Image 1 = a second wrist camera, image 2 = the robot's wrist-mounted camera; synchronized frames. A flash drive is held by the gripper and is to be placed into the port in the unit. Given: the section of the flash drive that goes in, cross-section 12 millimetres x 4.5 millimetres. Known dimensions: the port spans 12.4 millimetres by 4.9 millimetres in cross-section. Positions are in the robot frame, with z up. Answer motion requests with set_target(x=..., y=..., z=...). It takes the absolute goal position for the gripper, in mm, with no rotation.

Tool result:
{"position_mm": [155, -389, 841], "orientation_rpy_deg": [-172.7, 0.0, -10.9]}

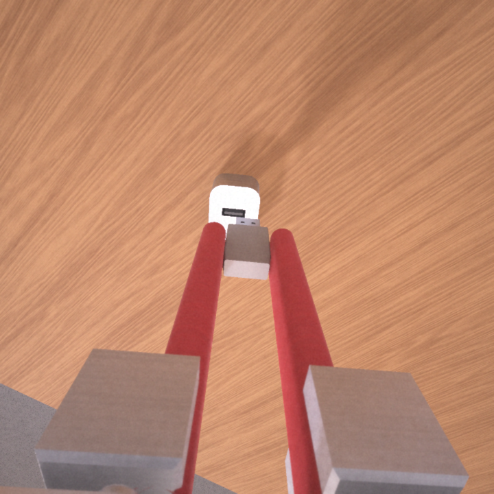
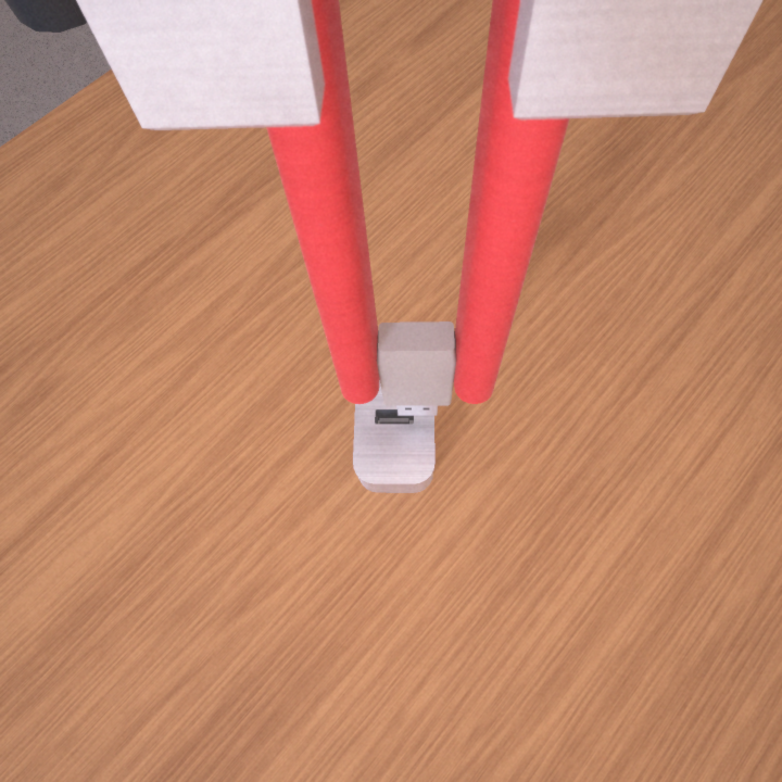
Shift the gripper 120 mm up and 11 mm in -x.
set_target(x=144, y=-389, z=961)

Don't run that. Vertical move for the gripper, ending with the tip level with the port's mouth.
set_target(x=155, y=-389, z=833)
